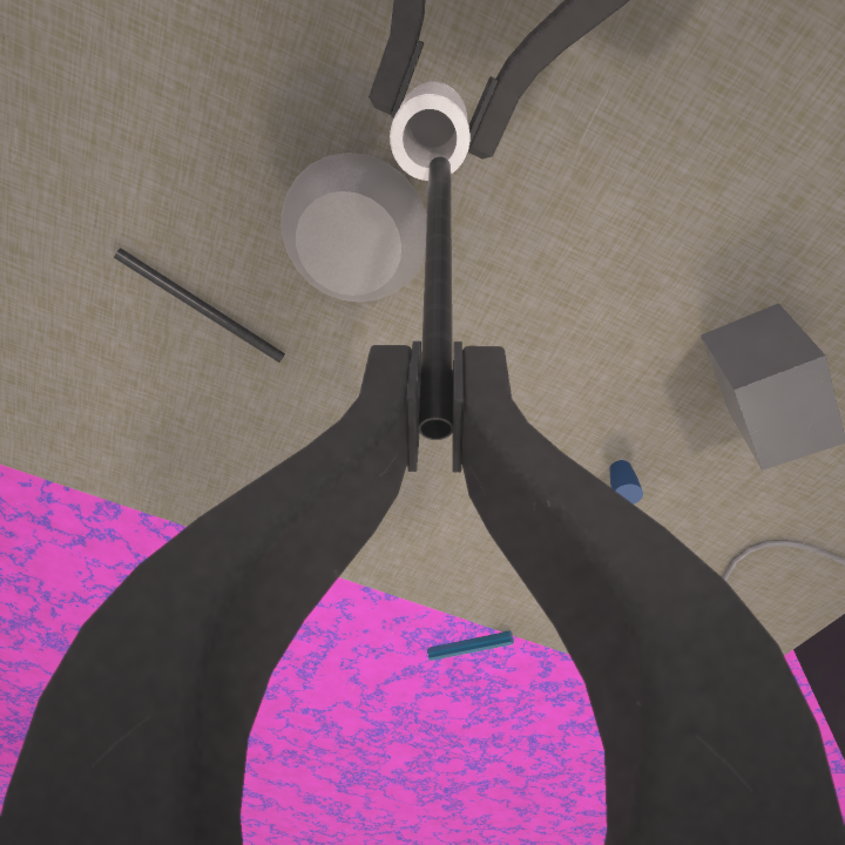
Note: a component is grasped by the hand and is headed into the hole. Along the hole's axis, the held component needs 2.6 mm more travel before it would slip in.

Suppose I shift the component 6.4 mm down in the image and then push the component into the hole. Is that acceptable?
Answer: No. That move goes the wrong way. Swing the component's back end 15° up in the image, pivoting on its tip. Move the component 6.4 mm up in the image. Then slide it straight in.
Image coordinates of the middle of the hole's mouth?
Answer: [429, 139]
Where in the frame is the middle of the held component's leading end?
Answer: [439, 167]
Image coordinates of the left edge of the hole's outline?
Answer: [402, 138]
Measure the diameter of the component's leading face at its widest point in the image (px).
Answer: 22 px
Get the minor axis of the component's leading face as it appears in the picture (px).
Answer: 21 px
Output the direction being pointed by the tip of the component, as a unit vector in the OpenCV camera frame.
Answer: [0.03, -0.75, 0.66]
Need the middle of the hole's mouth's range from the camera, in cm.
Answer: 17.6 cm
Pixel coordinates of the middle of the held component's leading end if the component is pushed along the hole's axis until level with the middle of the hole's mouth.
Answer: [440, 165]
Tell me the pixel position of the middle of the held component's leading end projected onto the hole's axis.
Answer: [429, 140]
